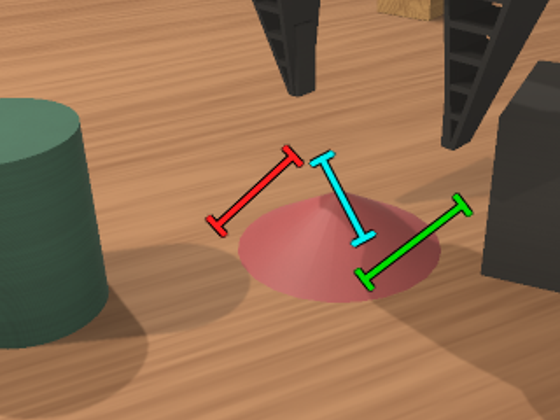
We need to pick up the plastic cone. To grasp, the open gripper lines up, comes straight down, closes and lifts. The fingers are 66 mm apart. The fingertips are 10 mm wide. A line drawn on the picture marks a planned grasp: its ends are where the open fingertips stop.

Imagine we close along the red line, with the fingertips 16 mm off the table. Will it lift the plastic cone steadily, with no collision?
No
